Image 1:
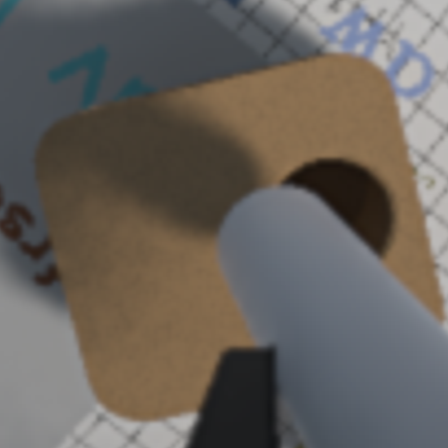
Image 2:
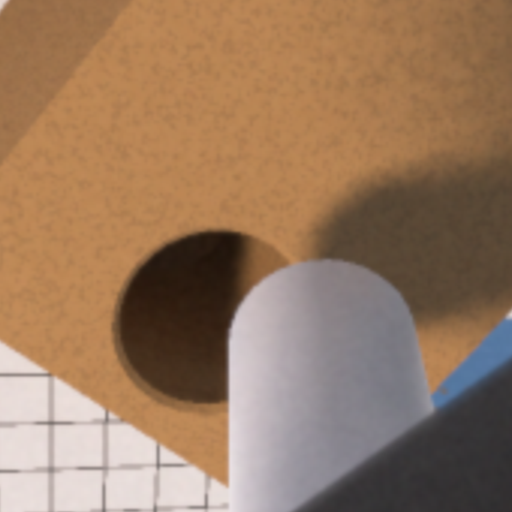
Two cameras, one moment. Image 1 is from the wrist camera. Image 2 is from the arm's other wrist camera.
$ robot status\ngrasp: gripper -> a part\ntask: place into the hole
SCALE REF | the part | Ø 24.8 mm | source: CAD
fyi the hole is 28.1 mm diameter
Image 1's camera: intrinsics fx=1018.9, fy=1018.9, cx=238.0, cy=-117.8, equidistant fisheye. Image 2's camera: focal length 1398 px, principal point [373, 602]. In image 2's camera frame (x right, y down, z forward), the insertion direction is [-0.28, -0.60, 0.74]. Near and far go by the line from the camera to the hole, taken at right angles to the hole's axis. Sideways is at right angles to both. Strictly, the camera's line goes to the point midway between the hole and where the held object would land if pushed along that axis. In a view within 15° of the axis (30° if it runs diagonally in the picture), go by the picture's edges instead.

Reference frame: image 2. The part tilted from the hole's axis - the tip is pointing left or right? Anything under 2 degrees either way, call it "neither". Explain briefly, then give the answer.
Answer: Tip at [322, 340]
20 mm back along its center line: [331, 417]
If it were straight, that would be at [363, 416]
The difference has a component of 30.0 px left
At about 8.16 px/mm, that's 30.0 / 8.16 = 3.7 mm
Its back end leans asin(3.7 / 20) = 11° that way, so its tip points right
Answer: right

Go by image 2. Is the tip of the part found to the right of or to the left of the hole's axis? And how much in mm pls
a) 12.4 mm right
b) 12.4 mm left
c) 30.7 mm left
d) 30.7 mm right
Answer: a

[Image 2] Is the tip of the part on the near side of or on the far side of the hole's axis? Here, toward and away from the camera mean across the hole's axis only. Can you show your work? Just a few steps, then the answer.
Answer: Tip at [322, 340], hole at [215, 324]
Gap along the axis ≈ 22.7 mm
Pushed straight in, it lands at [282, 268]
Its miss has a component of 20.7 px to the near side
Scale that way ≈ 6.16 px/mm
Offset = 20.7 / 6.16 = 3.4 mm
Answer: near side

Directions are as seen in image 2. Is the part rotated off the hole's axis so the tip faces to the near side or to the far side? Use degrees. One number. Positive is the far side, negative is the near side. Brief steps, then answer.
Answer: Tip at [322, 340]
20 mm back along its center line: [331, 417]
If it were straight, that would be at [363, 416]
The difference has a component of 11.8 px to the near side
At about 6.77 px/mm, that's 11.8 / 6.77 = 1.7 mm
Its back end leans asin(1.7 / 20) = 5° that way, so its tip points to the far side
Answer: 5

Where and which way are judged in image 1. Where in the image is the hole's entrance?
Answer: [330, 219]

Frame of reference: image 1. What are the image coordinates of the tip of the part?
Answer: [276, 243]

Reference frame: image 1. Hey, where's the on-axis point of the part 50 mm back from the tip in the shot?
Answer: [340, 335]

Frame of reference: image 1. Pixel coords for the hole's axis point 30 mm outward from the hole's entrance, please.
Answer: [344, 244]

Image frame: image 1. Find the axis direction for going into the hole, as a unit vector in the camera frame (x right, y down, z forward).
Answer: [0.00, 0.17, 0.99]

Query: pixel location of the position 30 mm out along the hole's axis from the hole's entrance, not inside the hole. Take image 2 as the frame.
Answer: [261, 428]

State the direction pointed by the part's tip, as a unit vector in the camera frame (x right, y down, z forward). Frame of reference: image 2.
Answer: [-0.08, -0.62, 0.78]

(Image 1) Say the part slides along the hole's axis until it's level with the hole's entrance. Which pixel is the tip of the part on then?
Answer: [273, 224]
